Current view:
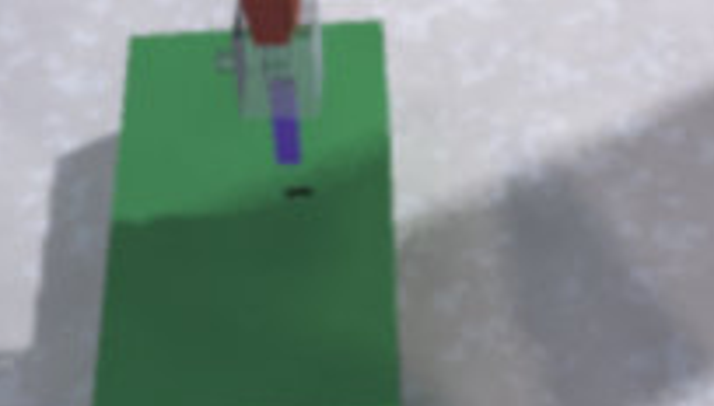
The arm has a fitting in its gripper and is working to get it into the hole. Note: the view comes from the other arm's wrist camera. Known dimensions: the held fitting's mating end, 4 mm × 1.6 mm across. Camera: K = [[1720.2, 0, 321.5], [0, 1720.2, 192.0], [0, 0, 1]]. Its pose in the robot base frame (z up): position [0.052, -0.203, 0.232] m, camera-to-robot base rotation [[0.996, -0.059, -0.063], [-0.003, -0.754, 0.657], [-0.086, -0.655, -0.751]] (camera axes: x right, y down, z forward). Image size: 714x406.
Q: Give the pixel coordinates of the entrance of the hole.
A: (298, 192)

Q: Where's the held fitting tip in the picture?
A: (289, 160)

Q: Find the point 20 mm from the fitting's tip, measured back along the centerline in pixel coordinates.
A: (279, 63)

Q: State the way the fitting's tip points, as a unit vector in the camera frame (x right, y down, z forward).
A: [0.06, 0.73, 0.69]

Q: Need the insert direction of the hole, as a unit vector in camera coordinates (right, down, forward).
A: [0.09, 0.65, 0.75]

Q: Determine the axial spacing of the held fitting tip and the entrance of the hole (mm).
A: 8.2 mm

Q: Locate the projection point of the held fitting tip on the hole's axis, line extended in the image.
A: (293, 158)

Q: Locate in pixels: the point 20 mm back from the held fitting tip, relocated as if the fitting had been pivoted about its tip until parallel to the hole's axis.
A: (275, 72)

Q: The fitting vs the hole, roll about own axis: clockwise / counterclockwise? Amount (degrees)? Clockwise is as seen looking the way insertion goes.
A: Hard to tell from this view: probably between 41° clockwise and 4° counterclockwise. I'd look again from closer, or from another side.

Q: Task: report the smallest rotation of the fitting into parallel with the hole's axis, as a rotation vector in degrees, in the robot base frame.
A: [6, -1, 0]

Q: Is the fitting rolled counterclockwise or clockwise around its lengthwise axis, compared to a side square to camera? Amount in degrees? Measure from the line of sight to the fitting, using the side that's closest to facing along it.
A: Hard to tell from this view: probably between 45° clockwise and 1° clockwise. I'd look again from closer, or from another side.

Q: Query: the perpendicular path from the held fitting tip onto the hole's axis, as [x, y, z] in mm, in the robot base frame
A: [0.7, 0.3, 0.0]

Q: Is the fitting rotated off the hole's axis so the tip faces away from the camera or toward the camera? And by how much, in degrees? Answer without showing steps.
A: toward, 5°
